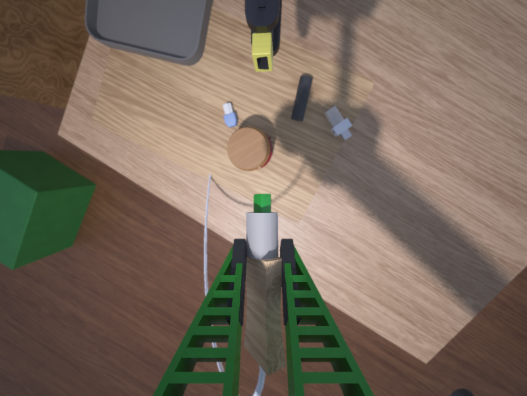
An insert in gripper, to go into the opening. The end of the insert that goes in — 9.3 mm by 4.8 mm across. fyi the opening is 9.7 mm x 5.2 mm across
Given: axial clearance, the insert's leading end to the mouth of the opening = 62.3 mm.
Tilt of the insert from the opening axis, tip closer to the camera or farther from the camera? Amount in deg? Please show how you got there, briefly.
If it were straight, the insert would be seen about 88° from end-on
It's seen about 87° from end-on
Its rear end leans 88 - 87 = 1° closer to the camera, so its tip points farther from the camera
Answer: Farther, 1°

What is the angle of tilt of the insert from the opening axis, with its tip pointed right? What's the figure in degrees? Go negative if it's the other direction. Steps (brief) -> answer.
Tip at [261, 194]
50 mm back along its center line: [262, 303]
If it were straight, that would be at [258, 303]
The difference has a component of 3.9 px right
At about 2.19 px/mm, that's 3.9 / 2.19 = 1.8 mm
Its rear end leans asin(1.8 / 50) = 2° that way, so its tip points left
Answer: -2

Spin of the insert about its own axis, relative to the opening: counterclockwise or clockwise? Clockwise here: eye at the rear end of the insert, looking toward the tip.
Clockwise

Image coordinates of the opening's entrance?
[262, 63]

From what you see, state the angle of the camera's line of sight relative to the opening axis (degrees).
56°

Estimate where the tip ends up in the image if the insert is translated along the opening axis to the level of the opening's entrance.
[264, 61]
